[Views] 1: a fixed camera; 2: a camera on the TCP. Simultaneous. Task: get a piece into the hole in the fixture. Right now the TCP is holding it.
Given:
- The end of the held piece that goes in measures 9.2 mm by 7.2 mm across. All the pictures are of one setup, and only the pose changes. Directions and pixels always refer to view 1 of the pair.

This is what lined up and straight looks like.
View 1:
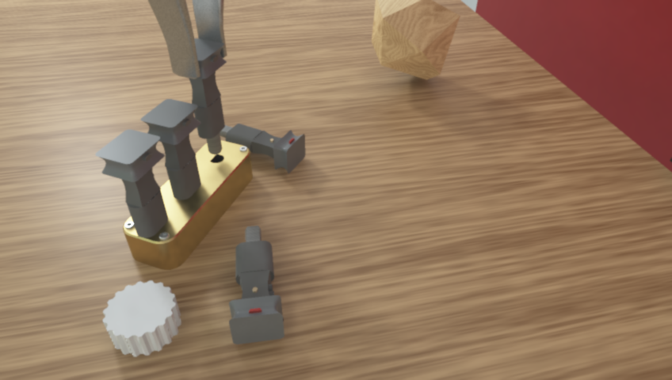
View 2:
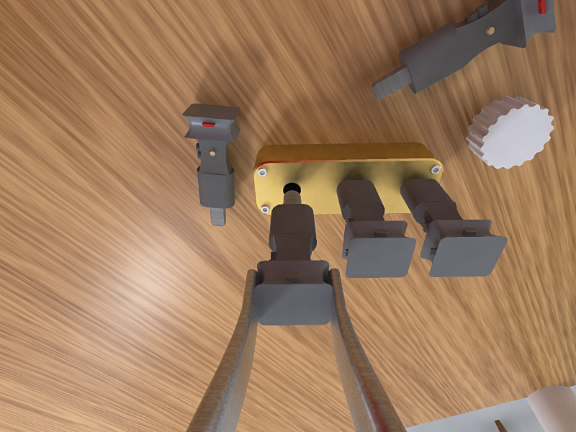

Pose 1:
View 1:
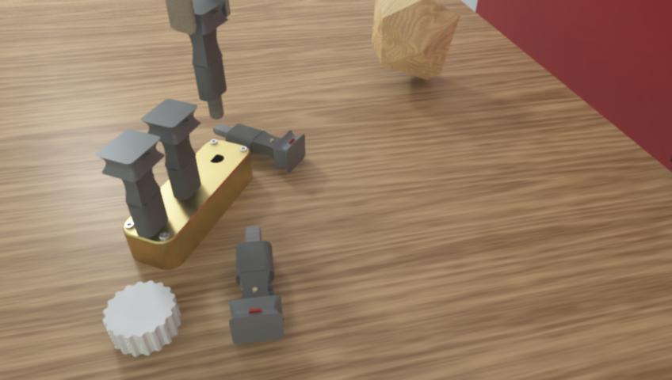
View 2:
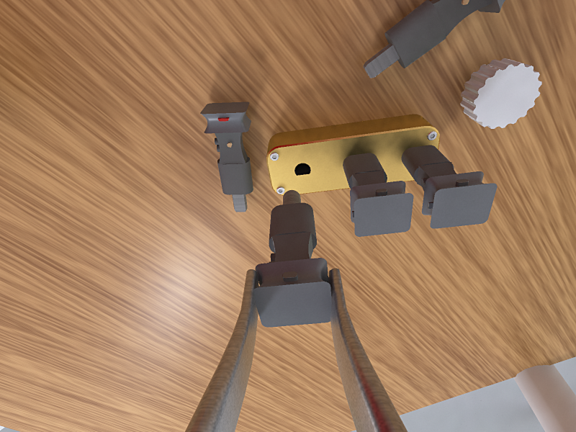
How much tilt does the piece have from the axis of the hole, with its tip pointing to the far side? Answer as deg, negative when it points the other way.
0

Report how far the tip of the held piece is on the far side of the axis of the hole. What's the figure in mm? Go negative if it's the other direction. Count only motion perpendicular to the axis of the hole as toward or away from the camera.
4.9

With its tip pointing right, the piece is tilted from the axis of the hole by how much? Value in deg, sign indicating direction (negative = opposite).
0

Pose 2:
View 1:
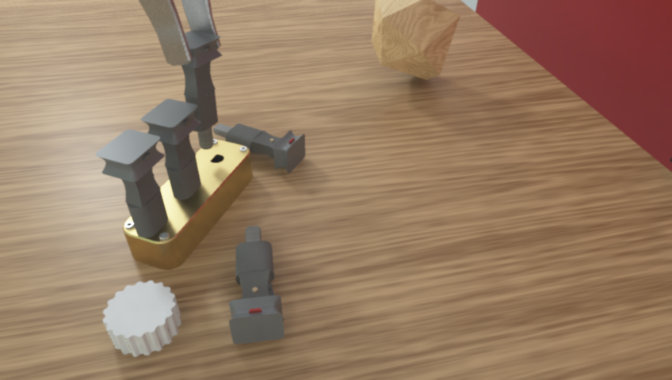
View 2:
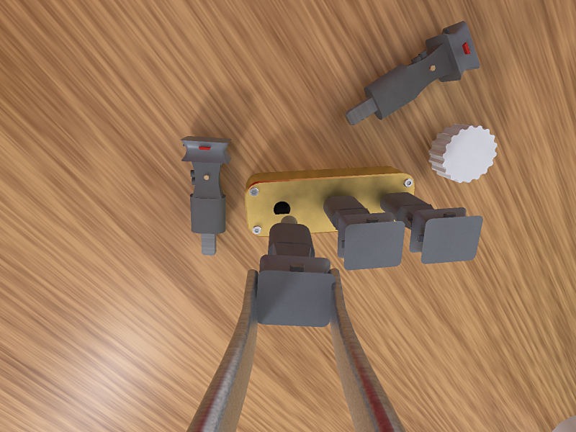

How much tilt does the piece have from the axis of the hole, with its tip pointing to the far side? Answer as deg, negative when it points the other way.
-3

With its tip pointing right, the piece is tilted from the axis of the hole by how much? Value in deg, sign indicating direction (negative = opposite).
-3

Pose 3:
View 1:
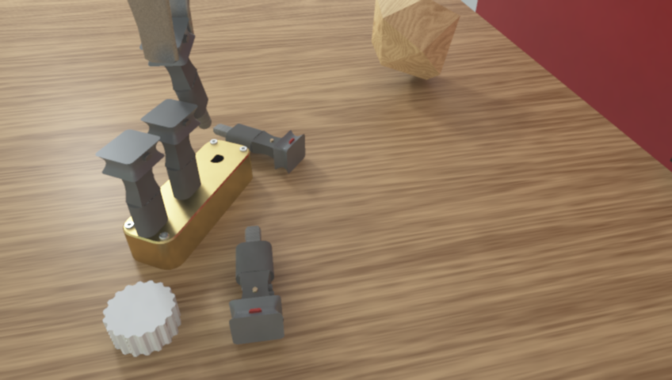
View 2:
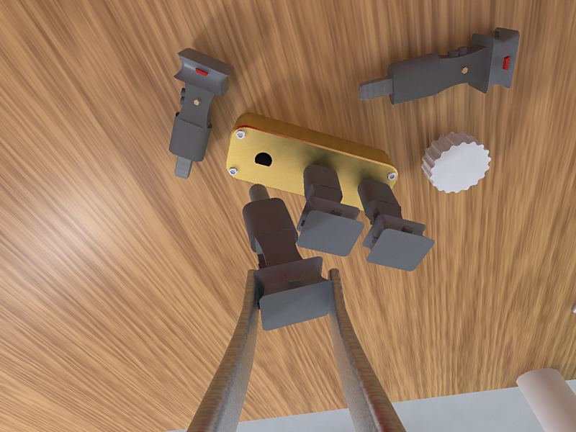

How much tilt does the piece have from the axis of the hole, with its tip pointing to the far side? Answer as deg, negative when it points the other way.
14

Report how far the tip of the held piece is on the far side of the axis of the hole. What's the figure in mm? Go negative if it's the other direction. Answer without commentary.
3.0

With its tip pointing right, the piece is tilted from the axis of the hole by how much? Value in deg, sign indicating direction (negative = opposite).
10
